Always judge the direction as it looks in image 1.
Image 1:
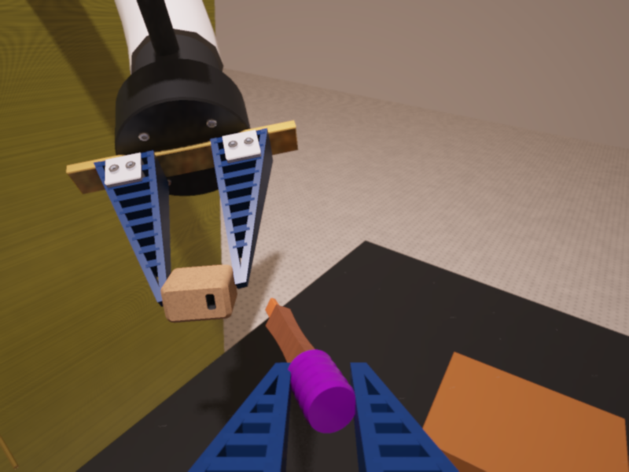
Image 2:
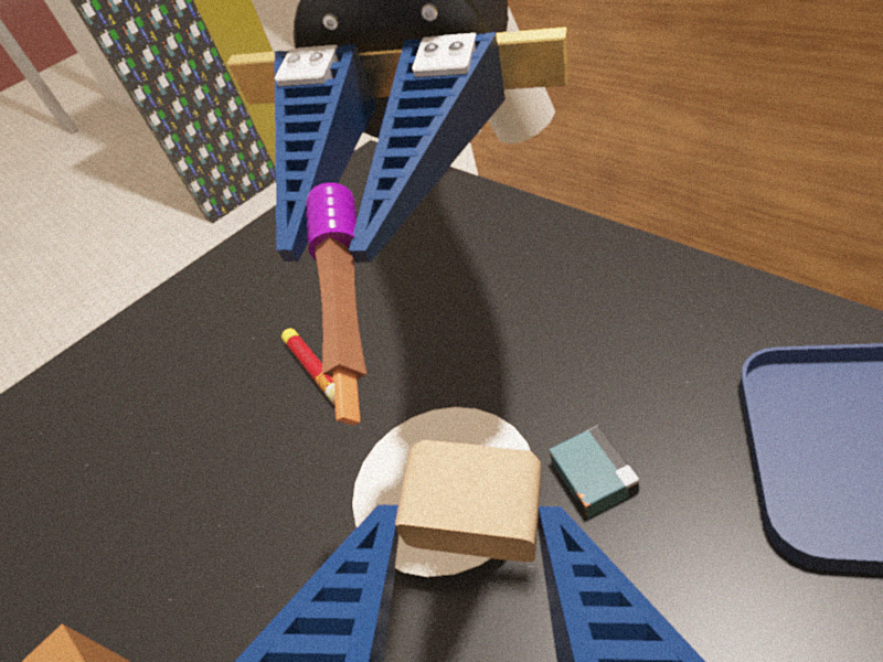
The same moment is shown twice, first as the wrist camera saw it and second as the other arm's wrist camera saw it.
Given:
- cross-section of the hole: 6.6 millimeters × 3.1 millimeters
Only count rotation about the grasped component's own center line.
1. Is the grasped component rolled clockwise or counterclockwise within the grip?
Clockwise
